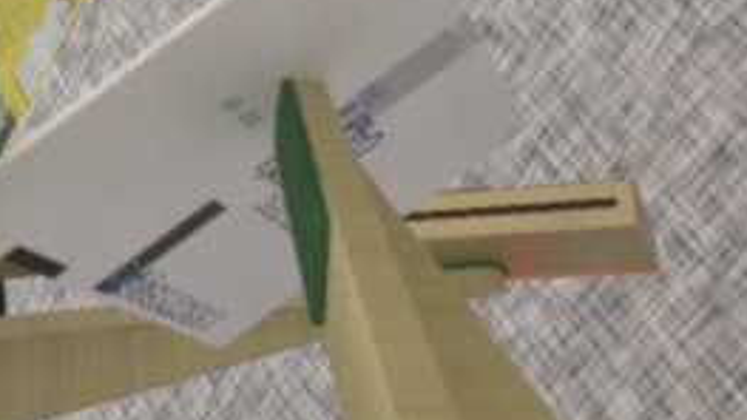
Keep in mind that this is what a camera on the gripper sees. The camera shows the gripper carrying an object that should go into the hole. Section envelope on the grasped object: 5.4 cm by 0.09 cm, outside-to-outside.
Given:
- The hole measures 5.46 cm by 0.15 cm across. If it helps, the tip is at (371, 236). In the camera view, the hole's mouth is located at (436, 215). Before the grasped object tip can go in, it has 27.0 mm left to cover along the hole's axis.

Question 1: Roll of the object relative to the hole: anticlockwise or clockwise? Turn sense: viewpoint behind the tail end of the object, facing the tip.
anticlockwise

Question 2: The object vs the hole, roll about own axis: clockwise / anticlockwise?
anticlockwise

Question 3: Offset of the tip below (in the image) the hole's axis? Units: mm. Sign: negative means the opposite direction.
8.3

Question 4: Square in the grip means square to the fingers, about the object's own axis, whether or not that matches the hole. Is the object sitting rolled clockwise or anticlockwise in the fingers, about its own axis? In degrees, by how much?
anticlockwise, 32°

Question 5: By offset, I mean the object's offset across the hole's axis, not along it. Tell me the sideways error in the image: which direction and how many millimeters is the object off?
Left, 4.4 mm

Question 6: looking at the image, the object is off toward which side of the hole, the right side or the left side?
the left side
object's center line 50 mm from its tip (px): (266, 148)
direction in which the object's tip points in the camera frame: [0.38, 0.36, 0.85]
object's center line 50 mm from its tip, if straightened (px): (266, 148)
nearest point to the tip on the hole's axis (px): (398, 175)
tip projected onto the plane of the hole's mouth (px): (412, 270)
